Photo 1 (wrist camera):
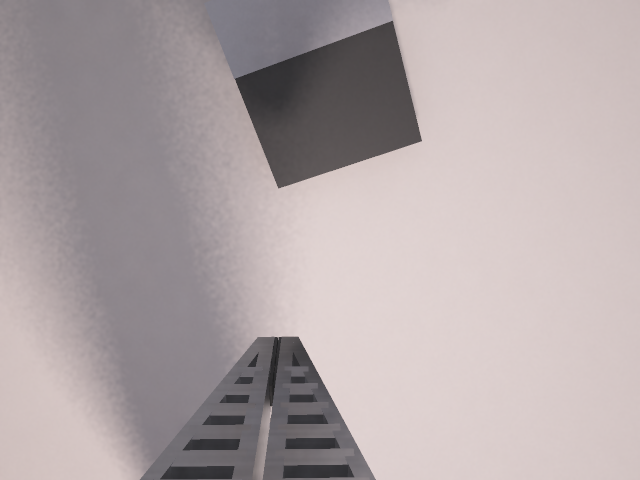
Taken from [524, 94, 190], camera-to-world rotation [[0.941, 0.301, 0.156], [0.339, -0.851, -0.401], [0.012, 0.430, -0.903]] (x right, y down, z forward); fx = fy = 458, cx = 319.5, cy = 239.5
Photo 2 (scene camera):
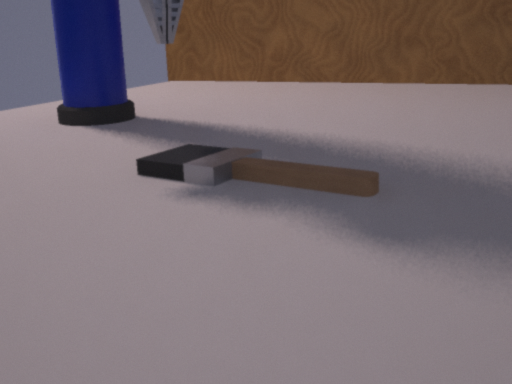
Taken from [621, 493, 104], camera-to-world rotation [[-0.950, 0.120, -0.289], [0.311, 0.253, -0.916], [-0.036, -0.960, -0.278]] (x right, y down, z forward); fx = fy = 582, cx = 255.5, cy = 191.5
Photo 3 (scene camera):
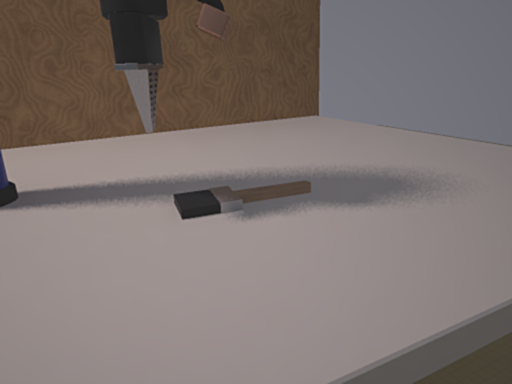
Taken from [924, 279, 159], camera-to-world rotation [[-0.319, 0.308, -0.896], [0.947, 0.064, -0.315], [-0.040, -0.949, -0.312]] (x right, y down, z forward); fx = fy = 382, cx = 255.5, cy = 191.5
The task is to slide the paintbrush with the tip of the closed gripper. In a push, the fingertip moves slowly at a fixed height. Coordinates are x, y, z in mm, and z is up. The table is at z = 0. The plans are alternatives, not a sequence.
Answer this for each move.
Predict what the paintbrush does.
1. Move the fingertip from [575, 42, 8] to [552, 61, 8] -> It slides along with almost no turn.
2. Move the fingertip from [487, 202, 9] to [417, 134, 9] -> It slides, and turns counterclockwise by about 30° (seen from above).
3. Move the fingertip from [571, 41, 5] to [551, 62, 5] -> It slides along with almost no turn.
